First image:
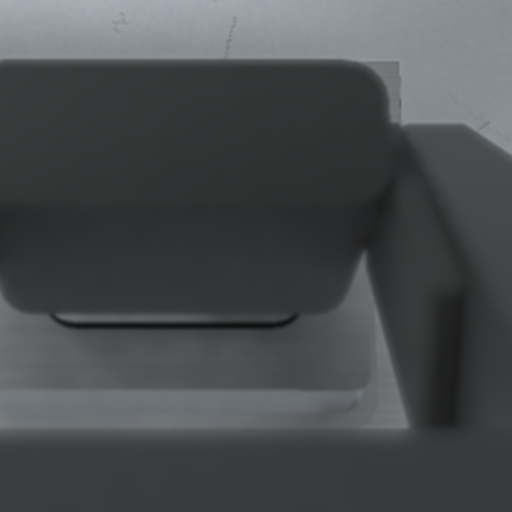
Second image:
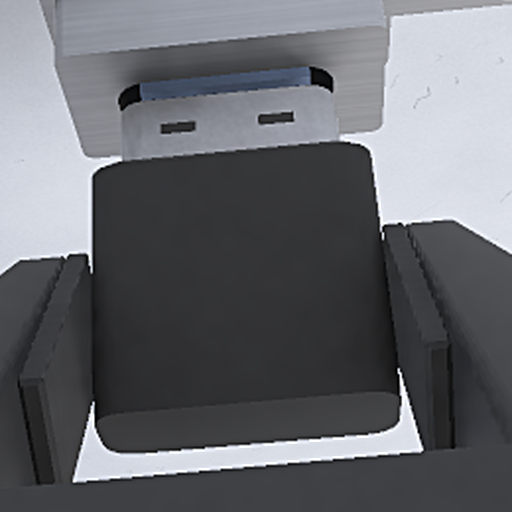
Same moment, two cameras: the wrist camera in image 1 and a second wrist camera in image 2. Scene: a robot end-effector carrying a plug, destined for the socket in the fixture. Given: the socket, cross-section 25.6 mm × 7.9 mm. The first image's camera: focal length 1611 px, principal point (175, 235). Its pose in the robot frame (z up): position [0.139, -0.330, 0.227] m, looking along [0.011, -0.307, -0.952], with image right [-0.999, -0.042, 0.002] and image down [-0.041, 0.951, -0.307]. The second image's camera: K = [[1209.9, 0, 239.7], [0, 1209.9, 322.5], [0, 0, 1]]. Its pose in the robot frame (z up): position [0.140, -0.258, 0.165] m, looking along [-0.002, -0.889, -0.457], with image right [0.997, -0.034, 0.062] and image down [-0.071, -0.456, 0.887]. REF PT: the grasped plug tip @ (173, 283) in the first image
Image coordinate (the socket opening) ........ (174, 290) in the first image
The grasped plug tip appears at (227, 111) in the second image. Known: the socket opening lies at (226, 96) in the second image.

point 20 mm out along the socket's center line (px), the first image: (174, 225)
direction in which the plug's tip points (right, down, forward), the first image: [0.00, 0.31, 0.95]
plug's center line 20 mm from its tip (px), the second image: (237, 258)
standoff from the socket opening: 2.3 mm
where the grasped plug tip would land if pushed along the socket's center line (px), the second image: (226, 96)
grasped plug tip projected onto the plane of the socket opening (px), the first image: (173, 290)
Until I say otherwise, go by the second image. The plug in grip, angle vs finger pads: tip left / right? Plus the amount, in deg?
0 deg
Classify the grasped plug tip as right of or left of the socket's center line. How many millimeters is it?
0.1 mm right
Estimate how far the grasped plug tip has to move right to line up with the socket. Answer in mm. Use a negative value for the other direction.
-0.1
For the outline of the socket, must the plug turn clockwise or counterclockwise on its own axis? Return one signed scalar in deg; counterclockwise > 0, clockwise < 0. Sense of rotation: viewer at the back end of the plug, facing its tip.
0
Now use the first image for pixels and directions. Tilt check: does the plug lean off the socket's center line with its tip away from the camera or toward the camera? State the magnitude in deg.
0 deg
